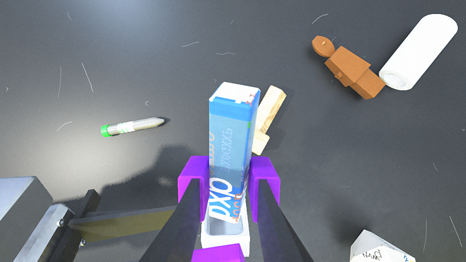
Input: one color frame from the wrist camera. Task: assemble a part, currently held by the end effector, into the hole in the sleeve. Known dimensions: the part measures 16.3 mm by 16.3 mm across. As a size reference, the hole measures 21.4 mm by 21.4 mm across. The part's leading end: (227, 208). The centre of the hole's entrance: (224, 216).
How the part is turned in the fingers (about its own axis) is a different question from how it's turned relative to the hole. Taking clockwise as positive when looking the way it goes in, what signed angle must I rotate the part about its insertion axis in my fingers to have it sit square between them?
-16°
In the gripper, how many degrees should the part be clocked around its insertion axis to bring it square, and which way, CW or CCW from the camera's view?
16° CCW
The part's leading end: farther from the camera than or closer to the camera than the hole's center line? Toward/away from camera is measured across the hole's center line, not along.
closer
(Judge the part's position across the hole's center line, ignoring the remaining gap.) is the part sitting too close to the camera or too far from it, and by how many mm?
too close to the camera, 2 mm
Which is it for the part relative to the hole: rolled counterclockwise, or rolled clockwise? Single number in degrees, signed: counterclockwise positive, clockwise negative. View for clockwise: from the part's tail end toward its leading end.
-20
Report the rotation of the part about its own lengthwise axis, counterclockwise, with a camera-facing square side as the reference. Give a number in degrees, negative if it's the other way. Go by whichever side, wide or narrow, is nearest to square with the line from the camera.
-14
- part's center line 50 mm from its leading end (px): (232, 137)
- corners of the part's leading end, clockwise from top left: (219, 194), (242, 201), (236, 223), (210, 215)
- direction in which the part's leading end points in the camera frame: [-0.06, 0.80, 0.59]
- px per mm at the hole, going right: 1.7
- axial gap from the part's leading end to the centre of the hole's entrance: 11 mm
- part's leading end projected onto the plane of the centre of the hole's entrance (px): (227, 219)
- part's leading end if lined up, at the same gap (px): (223, 205)
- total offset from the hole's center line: 3 mm
